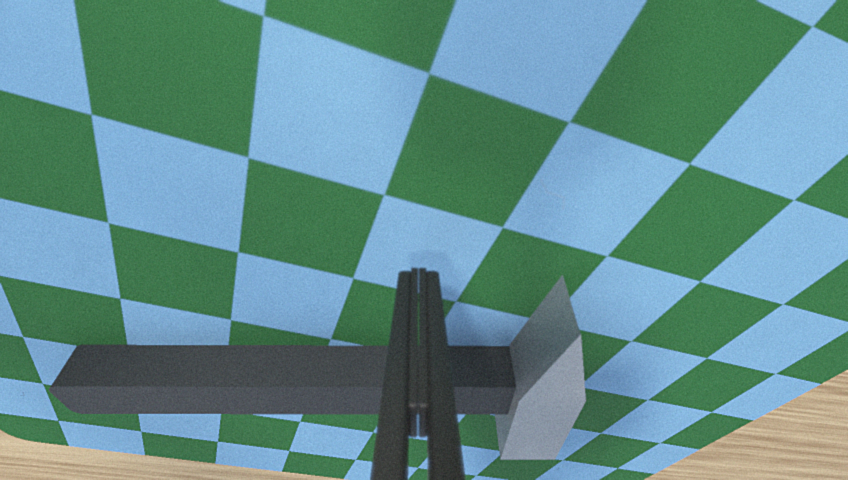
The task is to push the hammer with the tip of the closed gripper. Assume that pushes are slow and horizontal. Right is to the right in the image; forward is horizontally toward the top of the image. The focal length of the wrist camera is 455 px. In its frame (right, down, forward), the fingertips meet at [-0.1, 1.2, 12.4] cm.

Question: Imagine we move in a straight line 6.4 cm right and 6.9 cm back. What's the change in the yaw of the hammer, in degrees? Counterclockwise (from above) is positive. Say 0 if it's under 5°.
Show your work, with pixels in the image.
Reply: The push goes from [418, 285] to [589, 405].
In the image, it goes mostly right.
The center of mass is at [511, 390]. Projected to the push's height, it's at [512, 394].
The push's line passes above the center of mass.
Pushing right, above the center of mass, turns it clockwise.
Answer: -45

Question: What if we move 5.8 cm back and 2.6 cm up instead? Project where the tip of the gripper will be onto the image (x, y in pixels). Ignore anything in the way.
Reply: [419, 466]

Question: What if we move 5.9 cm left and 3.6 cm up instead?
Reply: [142, 414]
